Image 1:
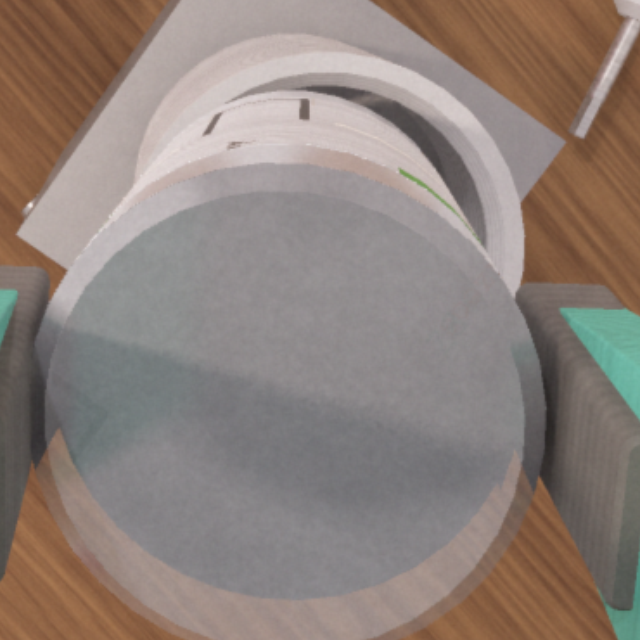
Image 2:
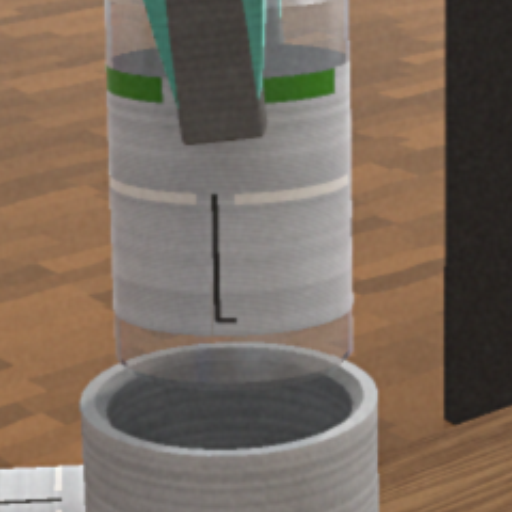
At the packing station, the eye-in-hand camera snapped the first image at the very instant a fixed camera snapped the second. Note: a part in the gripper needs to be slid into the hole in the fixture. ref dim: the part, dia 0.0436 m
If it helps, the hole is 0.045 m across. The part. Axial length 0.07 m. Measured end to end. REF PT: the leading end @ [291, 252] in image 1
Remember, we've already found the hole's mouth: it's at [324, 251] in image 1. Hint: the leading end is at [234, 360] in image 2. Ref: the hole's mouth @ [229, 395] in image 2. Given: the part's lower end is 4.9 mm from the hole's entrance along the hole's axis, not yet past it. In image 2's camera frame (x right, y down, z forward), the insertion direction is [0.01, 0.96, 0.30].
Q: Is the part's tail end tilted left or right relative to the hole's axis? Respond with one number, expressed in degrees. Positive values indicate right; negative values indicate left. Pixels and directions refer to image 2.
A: +0.2

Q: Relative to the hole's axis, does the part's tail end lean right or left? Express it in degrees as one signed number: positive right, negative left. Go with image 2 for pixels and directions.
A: +0.2

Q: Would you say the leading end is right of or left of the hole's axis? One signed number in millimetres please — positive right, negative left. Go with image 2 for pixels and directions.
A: +1.1

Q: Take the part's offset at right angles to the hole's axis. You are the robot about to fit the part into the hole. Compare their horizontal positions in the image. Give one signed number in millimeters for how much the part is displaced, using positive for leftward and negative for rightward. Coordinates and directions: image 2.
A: -1.1 mm

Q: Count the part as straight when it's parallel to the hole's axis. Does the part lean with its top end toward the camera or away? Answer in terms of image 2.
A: away

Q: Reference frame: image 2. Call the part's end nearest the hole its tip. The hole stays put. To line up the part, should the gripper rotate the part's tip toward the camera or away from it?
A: Rotate the tip 6.0° away from the camera.

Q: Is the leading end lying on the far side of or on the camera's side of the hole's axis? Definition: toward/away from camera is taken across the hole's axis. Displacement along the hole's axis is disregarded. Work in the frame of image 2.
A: far side
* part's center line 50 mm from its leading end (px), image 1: [284, 359]
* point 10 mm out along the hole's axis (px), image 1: [333, 267]
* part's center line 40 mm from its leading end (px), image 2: [230, 145]
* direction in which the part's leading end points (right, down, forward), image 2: [0.01, 0.98, 0.19]
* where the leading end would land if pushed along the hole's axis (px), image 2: [235, 385]
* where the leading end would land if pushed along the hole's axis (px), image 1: [287, 245]
